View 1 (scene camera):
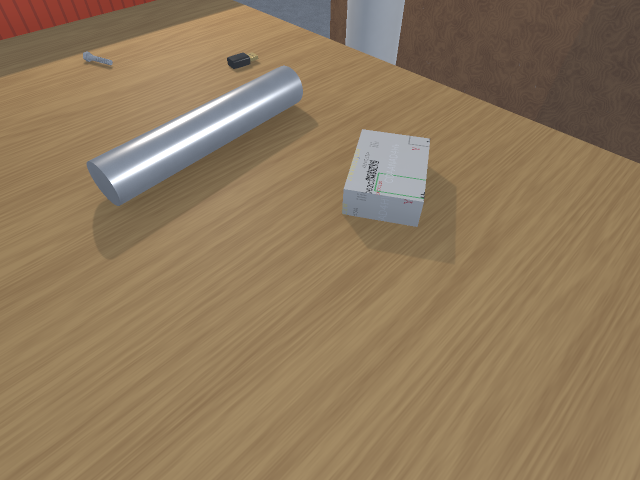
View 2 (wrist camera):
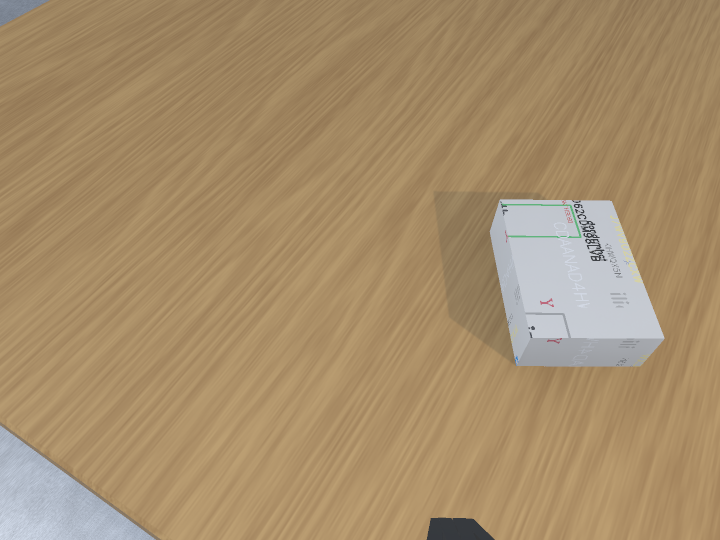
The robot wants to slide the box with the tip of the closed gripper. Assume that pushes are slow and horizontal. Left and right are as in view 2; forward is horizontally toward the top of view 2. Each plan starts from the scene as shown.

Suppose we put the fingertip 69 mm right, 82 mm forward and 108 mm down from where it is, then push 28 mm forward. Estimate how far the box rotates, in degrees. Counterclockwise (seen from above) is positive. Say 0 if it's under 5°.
-6

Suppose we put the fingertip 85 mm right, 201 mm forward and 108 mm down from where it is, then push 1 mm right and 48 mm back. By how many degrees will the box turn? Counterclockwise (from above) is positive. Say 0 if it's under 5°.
0

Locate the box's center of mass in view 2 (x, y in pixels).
(566, 278)

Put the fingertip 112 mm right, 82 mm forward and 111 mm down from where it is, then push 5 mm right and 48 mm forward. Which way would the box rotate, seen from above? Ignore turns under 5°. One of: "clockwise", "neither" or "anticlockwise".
anticlockwise

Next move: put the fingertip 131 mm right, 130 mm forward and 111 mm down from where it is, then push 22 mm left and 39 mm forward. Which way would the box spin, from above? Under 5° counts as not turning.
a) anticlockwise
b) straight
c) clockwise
a

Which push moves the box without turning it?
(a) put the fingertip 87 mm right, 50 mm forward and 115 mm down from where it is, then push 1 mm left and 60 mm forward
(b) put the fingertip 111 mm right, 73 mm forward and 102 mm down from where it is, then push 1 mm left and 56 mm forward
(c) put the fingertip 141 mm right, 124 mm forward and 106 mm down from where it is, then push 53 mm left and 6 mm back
(a)

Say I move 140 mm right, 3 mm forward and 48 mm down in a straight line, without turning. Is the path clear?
Yes.
